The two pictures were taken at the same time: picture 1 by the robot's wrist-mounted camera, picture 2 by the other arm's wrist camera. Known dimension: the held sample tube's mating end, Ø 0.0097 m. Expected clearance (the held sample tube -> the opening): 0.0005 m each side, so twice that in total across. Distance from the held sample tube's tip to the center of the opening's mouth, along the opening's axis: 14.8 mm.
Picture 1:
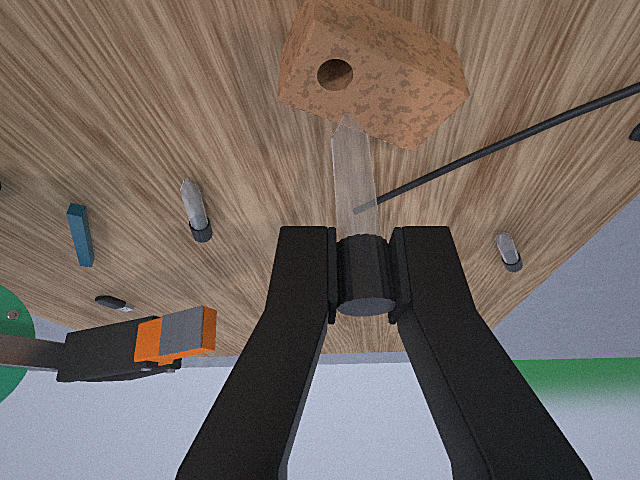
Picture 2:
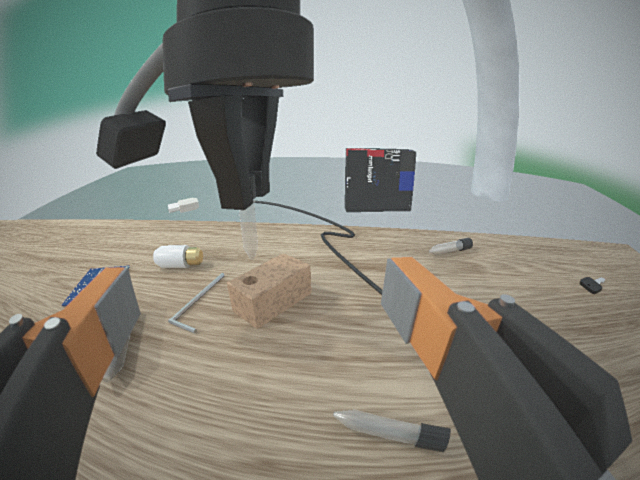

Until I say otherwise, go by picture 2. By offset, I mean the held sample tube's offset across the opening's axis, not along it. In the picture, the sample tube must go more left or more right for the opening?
More left

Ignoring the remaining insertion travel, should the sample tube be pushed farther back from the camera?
No.

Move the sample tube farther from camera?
No

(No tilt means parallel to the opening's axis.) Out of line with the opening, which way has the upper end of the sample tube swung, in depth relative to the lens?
Away from the lens

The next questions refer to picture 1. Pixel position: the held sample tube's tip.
[347, 116]

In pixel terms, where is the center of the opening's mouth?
[335, 75]

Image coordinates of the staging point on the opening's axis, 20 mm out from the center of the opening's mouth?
[336, 125]

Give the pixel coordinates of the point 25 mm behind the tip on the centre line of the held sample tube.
[354, 189]

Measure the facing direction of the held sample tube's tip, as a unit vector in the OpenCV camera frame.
[-0.04, -0.87, 0.48]

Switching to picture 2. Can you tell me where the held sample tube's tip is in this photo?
[252, 259]

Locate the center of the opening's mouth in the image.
[250, 280]

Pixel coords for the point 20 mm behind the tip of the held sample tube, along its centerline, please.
[249, 230]

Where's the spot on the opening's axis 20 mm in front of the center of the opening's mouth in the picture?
[246, 254]

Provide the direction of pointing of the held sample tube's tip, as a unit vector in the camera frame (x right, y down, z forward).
[0.00, 0.91, 0.42]

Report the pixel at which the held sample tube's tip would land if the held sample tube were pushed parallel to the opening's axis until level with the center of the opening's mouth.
[254, 278]

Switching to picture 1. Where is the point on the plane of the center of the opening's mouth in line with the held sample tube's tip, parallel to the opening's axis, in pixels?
[345, 81]
